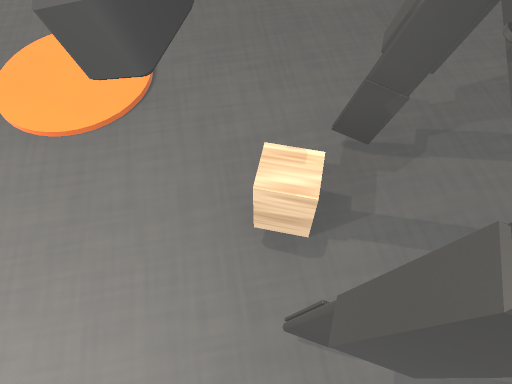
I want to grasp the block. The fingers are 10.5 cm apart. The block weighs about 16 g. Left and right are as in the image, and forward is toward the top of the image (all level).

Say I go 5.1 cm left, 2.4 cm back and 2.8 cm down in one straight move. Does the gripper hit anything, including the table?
Yes.
